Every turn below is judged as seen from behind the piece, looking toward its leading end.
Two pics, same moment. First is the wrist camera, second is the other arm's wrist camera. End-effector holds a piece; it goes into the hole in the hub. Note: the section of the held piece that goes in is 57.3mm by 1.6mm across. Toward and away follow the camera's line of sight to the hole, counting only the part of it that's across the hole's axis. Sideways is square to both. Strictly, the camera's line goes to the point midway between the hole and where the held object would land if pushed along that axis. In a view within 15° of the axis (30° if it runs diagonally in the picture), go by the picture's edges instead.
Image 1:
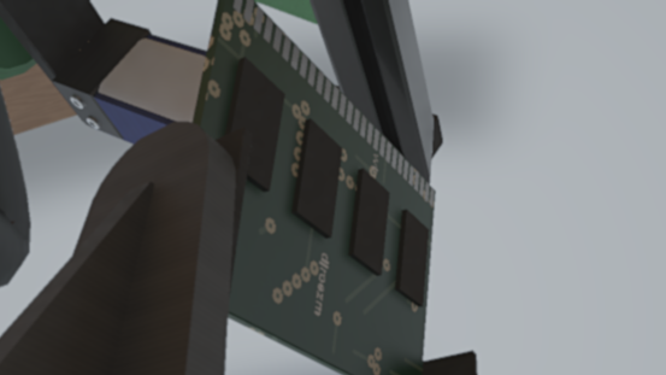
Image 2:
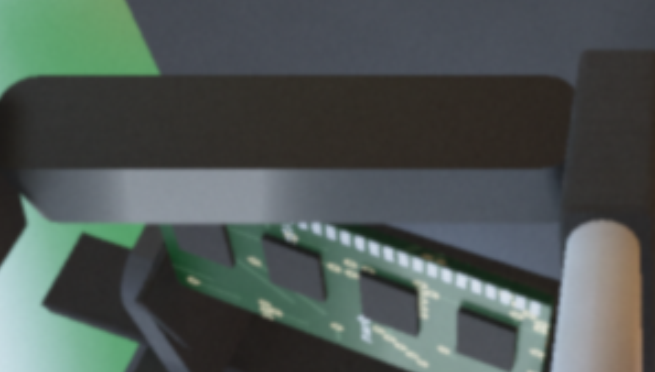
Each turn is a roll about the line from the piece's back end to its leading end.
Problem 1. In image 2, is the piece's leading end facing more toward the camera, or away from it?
toward
